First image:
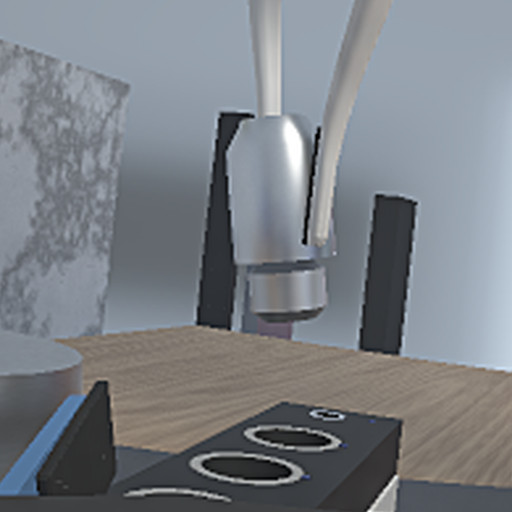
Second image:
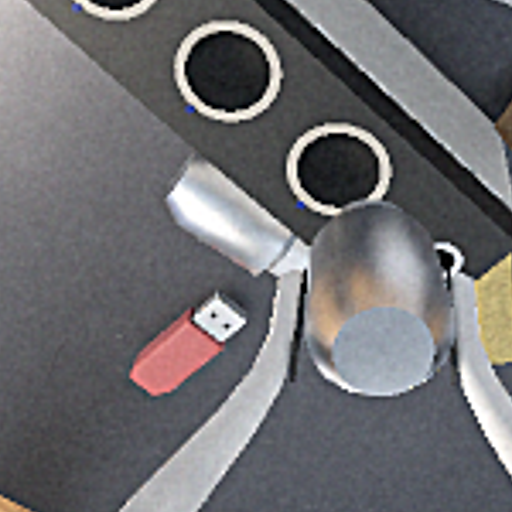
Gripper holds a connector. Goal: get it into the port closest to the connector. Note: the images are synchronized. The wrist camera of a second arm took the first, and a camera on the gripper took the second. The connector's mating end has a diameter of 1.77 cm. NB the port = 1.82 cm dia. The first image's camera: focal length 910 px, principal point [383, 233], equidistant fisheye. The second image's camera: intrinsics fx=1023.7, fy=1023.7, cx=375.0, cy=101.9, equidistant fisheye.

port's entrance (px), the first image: [292, 437]
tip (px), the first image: [290, 318]
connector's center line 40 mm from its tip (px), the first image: [276, 147]
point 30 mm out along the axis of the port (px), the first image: [306, 308]
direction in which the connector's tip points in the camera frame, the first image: [0.08, 1.00, 0.03]
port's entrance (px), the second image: [338, 170]
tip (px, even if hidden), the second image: [369, 238]
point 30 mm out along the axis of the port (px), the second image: [330, 245]
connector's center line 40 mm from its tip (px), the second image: [381, 332]
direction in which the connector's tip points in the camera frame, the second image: [-0.05, -0.24, 0.97]
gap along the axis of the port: 26.7 mm
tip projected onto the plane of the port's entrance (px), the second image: [372, 172]
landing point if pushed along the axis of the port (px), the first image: [279, 430]
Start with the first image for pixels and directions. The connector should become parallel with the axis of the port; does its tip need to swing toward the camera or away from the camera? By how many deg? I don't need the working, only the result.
toward, 1°
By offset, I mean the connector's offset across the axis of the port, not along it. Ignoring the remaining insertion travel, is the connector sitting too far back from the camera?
Yes.
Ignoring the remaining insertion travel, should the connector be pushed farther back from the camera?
No.
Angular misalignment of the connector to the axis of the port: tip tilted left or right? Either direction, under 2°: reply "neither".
right
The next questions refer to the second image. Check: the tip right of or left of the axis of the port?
right
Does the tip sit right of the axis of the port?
yes
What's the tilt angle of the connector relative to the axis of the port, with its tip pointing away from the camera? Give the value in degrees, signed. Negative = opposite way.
+10
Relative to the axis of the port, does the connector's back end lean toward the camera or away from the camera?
toward
